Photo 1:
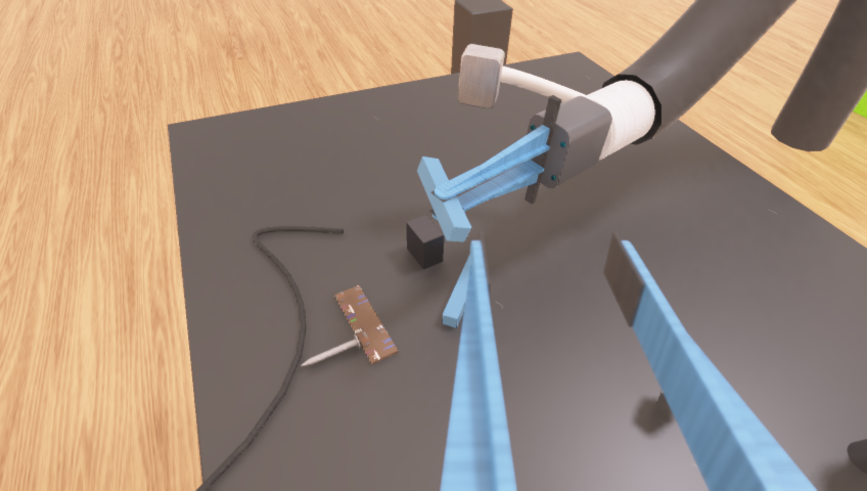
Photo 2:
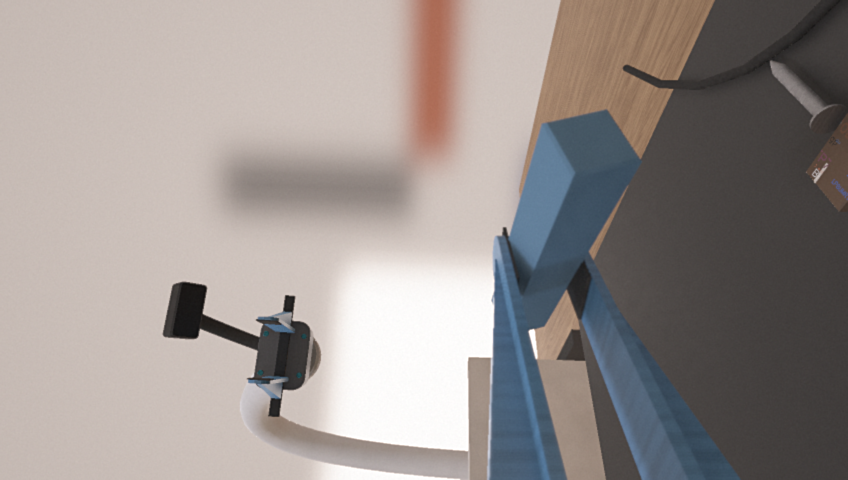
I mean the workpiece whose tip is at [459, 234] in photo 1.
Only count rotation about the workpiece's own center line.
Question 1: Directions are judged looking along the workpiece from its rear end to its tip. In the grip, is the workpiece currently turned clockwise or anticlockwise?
anticlockwise

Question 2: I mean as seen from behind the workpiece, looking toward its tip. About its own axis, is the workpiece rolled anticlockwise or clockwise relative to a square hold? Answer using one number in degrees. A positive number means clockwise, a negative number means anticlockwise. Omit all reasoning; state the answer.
-16

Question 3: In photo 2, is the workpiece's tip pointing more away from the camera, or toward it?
away

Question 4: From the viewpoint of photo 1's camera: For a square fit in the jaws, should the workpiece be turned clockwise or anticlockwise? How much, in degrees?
16 deg anticlockwise
